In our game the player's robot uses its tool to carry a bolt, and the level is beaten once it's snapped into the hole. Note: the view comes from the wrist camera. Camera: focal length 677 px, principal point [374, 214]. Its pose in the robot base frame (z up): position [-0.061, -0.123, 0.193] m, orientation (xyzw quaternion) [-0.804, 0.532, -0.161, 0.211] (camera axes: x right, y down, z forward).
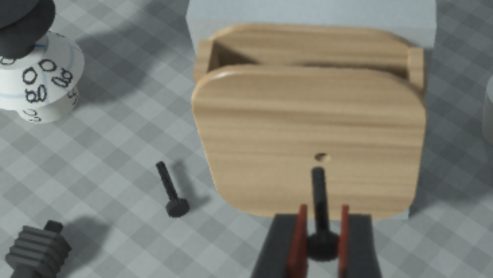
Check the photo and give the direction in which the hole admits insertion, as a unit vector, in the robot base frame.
[0.93, 0.36, 0.00]
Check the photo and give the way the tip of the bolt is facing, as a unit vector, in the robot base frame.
[0.87, 0.48, -0.08]
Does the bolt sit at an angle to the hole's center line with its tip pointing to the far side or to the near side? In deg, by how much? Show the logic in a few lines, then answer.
If it were straight, the bolt would be seen about 56° from end-on
It's seen about 51° from end-on
Its tail end leans 56 - 51 = 5° to the near side, so its tip points to the far side
Answer: far side, 5 deg
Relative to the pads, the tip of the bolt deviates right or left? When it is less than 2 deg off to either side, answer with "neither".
left
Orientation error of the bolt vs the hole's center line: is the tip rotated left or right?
left
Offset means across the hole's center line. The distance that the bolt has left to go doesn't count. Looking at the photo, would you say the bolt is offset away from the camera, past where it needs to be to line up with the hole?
No
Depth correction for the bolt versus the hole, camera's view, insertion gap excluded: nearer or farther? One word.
farther
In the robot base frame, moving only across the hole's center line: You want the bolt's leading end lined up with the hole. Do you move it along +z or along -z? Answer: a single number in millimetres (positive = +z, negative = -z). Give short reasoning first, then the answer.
Move right ≈ 0.8 mm, along [0.36, -0.93, -0.08]
Move to the far side ≈ 21.9 mm, along [-0.03, 0.07, -1.00]
z: 0.8 × -0.08 + 21.9 × -1.0 = -22.0 mm
Answer: -22.0
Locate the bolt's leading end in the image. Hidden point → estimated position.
[317, 170]
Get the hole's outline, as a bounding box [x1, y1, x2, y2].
[314, 152, 330, 162]
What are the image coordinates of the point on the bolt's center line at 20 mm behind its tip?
[324, 250]
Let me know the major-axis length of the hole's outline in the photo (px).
16 px
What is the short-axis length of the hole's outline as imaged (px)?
9 px
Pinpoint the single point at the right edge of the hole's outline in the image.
[330, 158]
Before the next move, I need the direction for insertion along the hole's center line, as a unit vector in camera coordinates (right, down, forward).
[0.02, -0.86, 0.51]
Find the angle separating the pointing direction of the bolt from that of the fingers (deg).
35 deg
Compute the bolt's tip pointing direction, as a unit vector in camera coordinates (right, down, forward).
[-0.11, -0.81, 0.58]
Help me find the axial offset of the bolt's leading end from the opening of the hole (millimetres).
18.9 mm
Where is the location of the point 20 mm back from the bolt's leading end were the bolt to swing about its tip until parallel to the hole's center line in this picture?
[311, 255]
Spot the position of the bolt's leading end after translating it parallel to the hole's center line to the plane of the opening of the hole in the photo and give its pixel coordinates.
[323, 100]
